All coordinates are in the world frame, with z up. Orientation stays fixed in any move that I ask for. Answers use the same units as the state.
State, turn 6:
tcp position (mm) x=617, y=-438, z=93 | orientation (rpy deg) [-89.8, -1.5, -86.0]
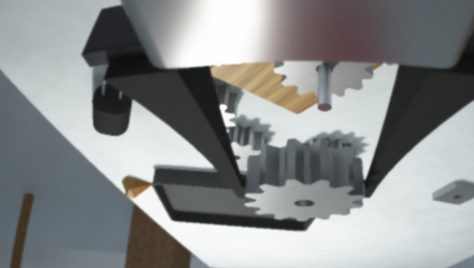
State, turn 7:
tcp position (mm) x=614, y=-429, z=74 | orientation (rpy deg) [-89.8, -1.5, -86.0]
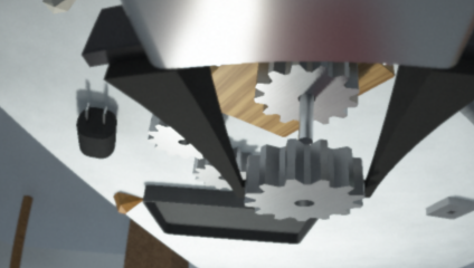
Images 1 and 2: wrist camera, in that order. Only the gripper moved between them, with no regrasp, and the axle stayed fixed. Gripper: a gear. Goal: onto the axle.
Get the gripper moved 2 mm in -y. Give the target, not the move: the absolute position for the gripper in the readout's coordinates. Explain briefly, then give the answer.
Now at x=614, y=-429, z=74
Move by x=0, y=-2, z=0
x: 614 + 0 = 614
y: -429 - 2 = -431
z: 74 + 0 = 74
Answer: x=614, y=-431, z=74

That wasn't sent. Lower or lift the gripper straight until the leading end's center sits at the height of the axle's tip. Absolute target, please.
x=614, y=-429, z=60

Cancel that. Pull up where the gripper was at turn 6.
x=617, y=-438, z=93
